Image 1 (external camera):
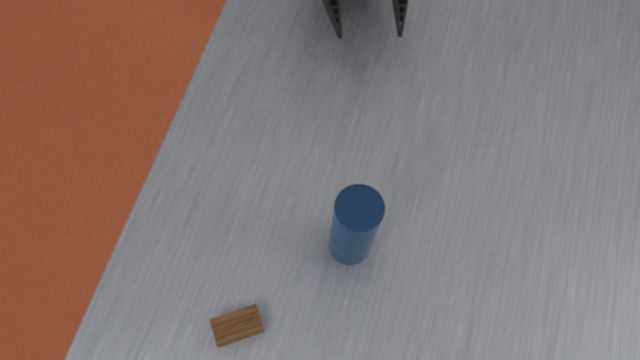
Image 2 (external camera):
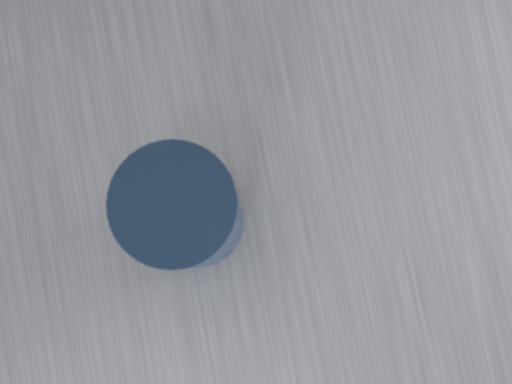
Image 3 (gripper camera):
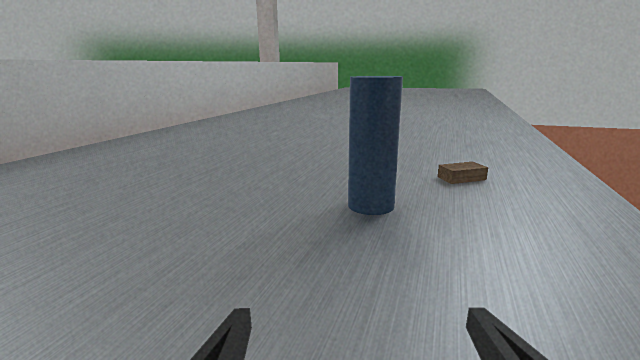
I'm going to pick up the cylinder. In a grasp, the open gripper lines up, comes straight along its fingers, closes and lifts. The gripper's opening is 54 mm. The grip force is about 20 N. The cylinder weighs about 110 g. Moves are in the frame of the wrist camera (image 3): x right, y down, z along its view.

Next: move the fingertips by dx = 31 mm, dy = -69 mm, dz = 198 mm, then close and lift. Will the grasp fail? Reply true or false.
false
